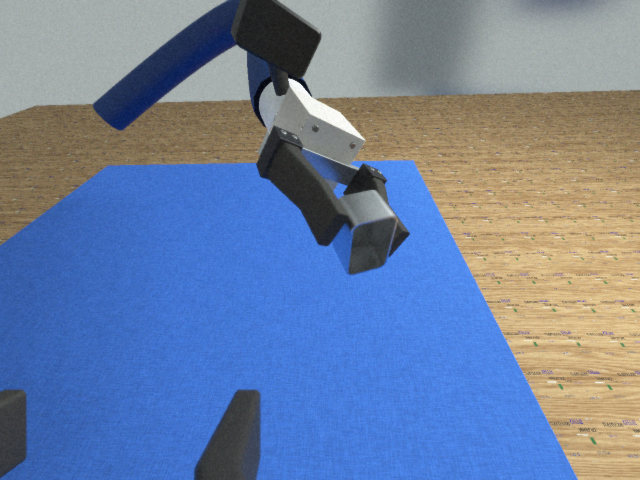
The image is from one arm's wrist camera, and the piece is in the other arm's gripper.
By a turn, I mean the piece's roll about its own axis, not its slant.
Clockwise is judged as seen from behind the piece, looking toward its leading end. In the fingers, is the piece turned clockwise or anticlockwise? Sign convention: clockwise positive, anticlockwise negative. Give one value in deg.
31
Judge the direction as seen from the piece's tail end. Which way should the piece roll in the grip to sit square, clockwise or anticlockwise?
Anticlockwise
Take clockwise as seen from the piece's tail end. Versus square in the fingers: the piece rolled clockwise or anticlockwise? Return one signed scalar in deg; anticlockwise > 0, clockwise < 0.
-31
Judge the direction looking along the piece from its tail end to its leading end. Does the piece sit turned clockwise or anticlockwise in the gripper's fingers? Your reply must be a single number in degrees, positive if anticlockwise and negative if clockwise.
-31
